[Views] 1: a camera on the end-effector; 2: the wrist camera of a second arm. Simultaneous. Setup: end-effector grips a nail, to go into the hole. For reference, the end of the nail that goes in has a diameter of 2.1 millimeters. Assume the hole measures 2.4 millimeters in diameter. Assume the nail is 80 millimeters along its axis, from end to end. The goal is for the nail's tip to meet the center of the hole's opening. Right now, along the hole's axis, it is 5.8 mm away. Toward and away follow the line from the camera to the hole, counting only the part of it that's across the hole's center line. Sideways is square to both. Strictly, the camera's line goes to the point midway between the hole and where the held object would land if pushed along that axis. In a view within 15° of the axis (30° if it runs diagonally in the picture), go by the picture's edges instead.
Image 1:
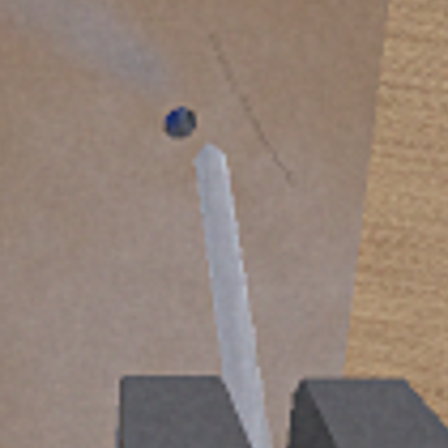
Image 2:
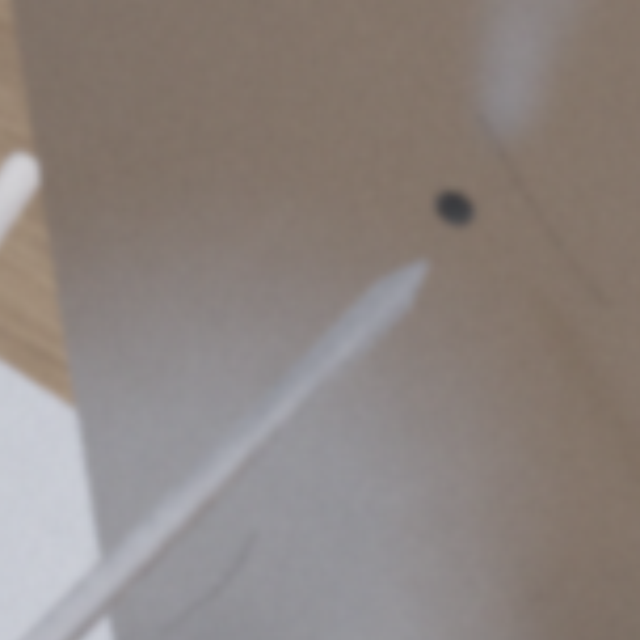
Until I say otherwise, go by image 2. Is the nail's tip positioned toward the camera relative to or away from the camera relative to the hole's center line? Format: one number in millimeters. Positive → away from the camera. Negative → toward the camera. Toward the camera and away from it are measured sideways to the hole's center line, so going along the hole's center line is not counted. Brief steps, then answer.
Image 2: tip at x=425, y=262, hole at x=454, y=208
Image 1: tip at x=208, y=145, hole at x=180, y=123
Let g be the gap along the axis, d the offset away from image 2's camera, and s the offset to the right in image 2
s ≈ 0.1 mm
In image 2 it looks 3.3 mm out along the axis: 0.66 g + 0.75 d = 3.3
In image 1 it looks 0.7 mm across the axis (right is positive): -0.89 d + 0.45 s = 0.7
Solving: g = 5.8 mm, d = -0.7 mm
Final answer: -0.7
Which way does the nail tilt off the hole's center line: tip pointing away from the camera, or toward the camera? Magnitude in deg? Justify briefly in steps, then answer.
Tip at x=425, y=262
20 mm back along its center line: x=210, y=479
If it were straight, that would be at x=284, y=500
The difference has a component of 25.9 px away from the camera
At about 13.77 px/mm, that's 25.9 / 13.77 = 1.9 mm
Its back end leans asin(1.9 / 20) = 5° that way, so its tip points toward the camera
Final answer: 5° toward
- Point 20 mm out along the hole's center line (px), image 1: x=257, y=233
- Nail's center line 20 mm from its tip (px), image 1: x=225, y=260
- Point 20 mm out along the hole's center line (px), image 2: x=320, y=433
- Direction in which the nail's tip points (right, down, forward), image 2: [0.47, -0.55, 0.68]
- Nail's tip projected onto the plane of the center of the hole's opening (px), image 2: x=461, y=201
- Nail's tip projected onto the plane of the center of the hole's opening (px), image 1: x=186, y=115
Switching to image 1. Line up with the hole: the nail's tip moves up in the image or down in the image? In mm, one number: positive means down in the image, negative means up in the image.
0.6
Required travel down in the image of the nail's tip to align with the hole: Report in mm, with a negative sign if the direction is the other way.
0.6
